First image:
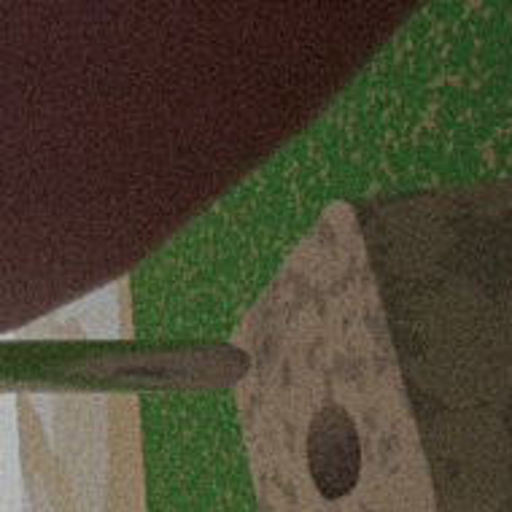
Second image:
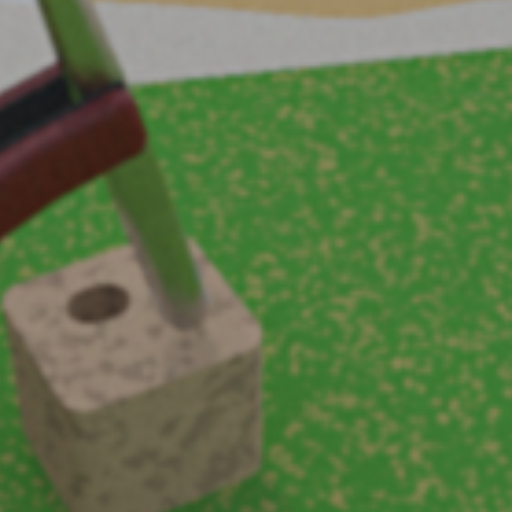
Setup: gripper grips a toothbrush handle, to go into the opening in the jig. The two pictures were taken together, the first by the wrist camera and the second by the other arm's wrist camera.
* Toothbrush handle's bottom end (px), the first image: [236, 365]
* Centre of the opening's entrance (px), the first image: [331, 452]
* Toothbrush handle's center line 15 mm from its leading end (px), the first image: [128, 366]
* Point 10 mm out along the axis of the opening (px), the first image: [235, 458]
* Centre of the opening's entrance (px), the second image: [98, 303]
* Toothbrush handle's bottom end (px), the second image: [190, 321]
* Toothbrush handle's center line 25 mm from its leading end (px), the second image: [155, 233]
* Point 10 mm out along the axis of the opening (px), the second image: [94, 265]
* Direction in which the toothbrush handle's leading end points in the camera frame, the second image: [0.26, 0.63, 0.73]
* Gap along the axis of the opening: 3 mm
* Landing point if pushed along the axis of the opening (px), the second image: [190, 334]
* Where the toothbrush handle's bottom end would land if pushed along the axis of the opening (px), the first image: [264, 363]
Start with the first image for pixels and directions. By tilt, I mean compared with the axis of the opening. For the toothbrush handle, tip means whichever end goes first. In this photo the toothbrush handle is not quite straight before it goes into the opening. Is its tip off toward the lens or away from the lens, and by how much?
Away from the lens, 13°
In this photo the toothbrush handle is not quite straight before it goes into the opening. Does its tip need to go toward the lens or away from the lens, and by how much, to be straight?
Toward the lens, 13°
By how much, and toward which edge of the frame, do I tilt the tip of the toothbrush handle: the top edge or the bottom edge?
4° toward the top edge
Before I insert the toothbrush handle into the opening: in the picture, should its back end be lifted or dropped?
Dropped
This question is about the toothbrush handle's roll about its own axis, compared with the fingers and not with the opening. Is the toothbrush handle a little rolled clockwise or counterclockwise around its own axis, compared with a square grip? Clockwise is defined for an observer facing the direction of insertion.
Clockwise
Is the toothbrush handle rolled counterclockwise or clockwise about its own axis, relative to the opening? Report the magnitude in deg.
17 degrees clockwise
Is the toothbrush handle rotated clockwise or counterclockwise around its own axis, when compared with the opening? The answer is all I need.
Clockwise
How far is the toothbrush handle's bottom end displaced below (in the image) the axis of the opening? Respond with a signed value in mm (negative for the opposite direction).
-12
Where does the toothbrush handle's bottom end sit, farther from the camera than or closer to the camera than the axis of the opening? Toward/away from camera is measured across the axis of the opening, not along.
Farther
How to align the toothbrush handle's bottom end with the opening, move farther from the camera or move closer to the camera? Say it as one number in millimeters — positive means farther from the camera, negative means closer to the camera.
-17
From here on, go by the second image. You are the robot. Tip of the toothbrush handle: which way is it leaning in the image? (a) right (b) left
a
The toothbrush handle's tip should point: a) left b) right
a
